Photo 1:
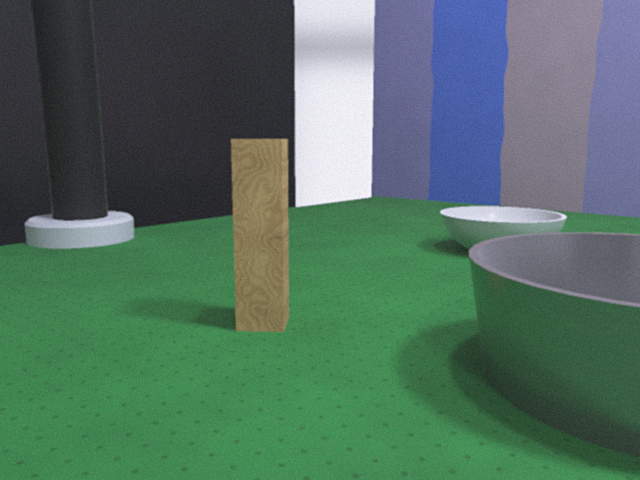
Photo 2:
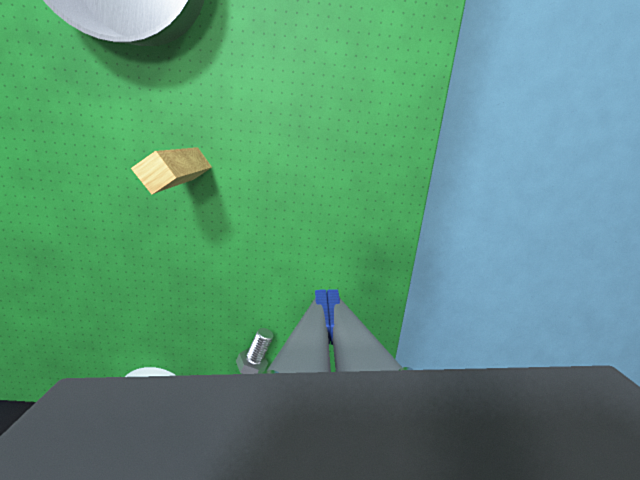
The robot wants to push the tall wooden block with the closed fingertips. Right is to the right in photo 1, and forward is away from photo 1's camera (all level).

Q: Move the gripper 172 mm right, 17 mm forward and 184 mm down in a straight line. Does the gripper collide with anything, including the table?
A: No.
